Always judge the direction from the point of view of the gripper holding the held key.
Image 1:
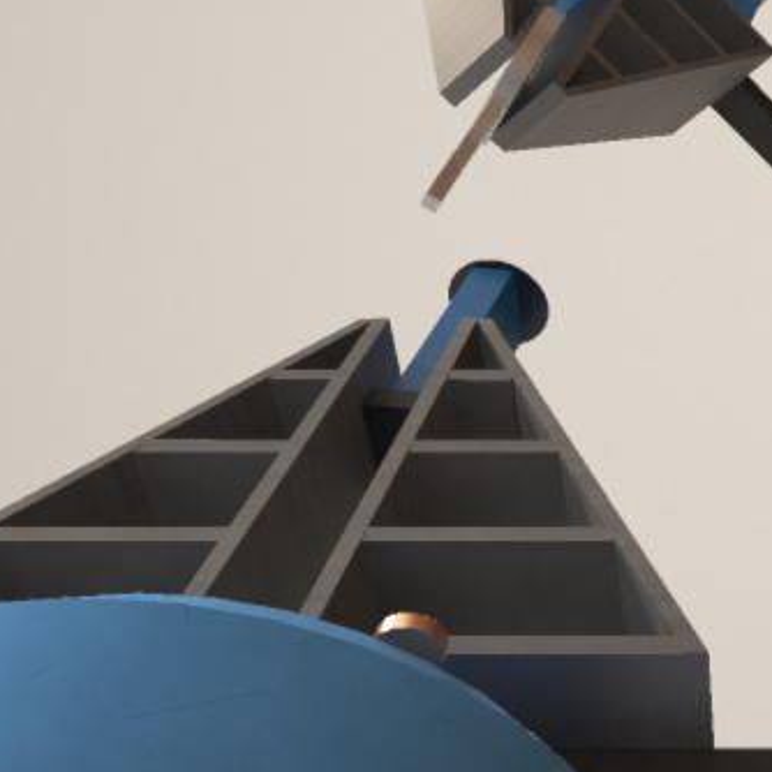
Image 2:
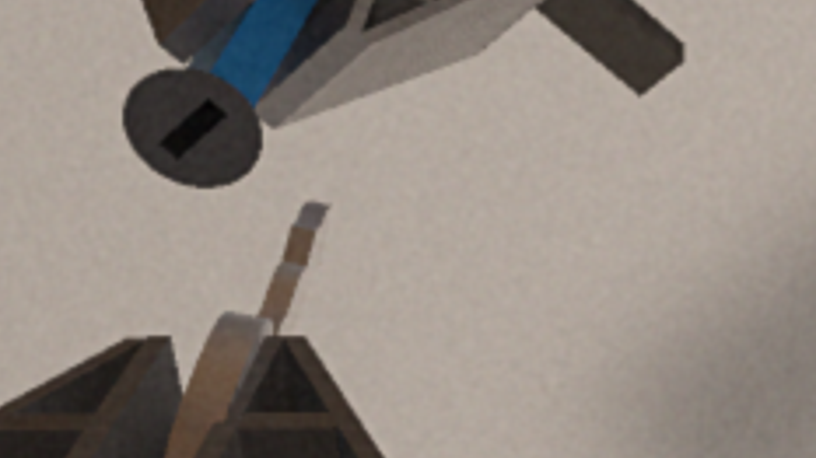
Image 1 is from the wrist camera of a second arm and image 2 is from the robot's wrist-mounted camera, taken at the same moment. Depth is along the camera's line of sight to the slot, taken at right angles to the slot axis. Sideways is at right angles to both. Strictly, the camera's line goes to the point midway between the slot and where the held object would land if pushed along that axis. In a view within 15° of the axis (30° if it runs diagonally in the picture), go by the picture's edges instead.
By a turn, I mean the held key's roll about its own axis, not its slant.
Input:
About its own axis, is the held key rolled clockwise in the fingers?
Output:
yes

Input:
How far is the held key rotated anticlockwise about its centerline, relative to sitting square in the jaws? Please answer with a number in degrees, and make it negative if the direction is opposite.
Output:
-15
